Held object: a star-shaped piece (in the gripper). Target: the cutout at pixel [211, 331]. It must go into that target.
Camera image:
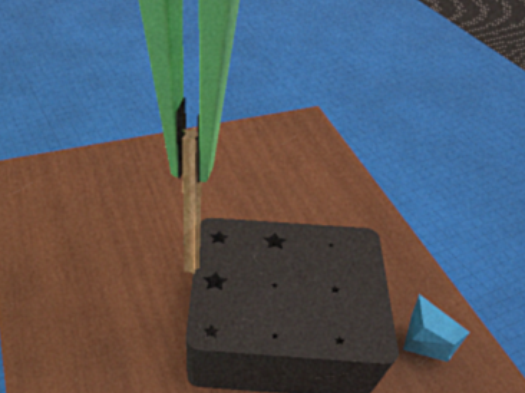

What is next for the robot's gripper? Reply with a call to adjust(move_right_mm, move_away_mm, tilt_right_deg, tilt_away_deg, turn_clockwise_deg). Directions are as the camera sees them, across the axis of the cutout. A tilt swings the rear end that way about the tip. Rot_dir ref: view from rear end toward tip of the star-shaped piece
adjust(11.1, -31.5, -1, 1, -11)
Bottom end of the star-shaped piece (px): (190, 268)
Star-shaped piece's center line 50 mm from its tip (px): (191, 187)
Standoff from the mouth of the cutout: 12.0 mm
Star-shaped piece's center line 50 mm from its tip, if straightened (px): (190, 186)
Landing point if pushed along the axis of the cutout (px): (191, 283)
